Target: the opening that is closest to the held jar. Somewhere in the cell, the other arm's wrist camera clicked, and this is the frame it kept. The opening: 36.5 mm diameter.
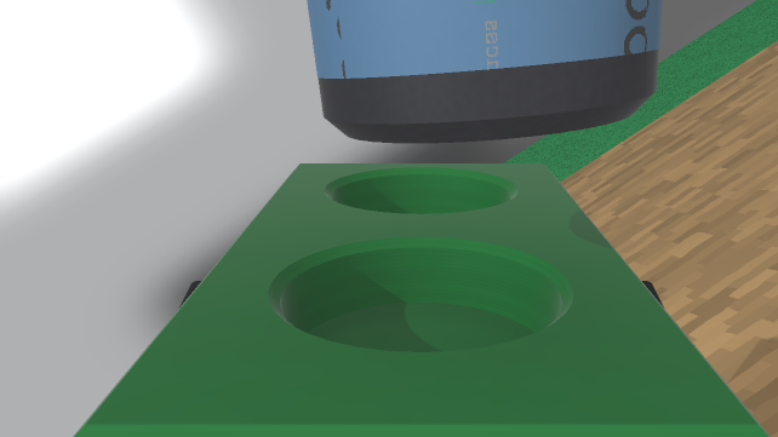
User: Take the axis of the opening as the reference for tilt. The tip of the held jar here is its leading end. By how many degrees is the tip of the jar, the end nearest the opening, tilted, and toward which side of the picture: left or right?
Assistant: 5° to the right
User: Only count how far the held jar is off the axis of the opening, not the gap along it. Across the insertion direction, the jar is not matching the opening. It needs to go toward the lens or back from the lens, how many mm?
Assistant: Back from the lens, 5 mm.
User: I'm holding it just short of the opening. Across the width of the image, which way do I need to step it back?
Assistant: To the left.
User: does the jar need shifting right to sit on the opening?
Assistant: no
